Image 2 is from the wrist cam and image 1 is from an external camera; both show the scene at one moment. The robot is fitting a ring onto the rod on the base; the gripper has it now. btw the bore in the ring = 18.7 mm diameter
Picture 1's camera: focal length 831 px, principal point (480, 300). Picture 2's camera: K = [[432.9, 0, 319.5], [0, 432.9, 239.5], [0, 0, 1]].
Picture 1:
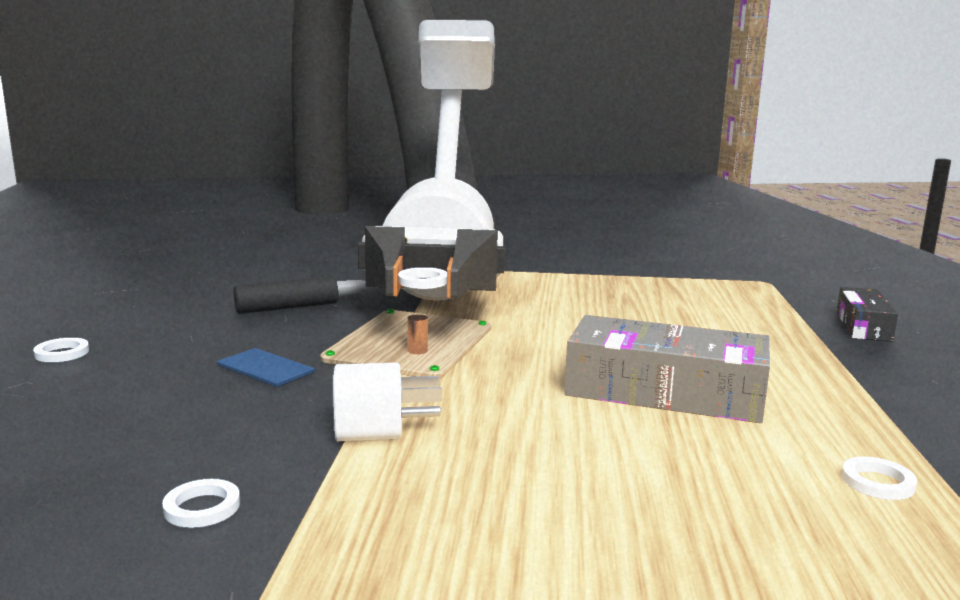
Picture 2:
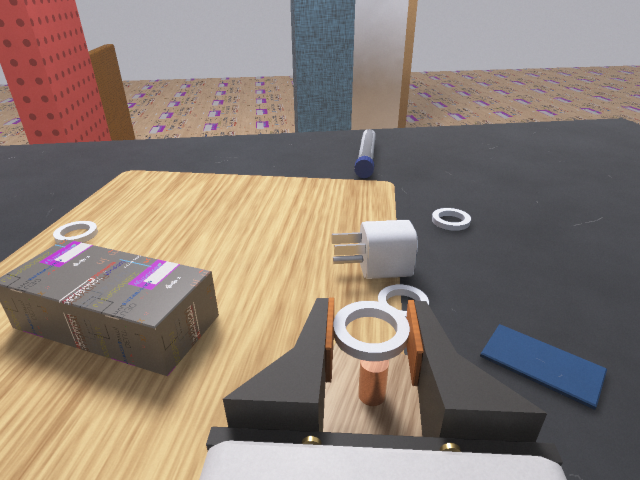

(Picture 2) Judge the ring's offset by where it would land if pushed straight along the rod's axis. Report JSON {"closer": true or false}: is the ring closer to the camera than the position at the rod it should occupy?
{"closer": true}
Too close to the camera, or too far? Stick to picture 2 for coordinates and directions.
Too close.
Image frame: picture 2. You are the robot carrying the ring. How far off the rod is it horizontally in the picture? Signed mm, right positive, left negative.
-2.3 mm
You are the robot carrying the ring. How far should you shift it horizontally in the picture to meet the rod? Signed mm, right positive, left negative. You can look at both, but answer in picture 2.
+2.3 mm
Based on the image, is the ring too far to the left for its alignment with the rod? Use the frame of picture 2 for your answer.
Yes
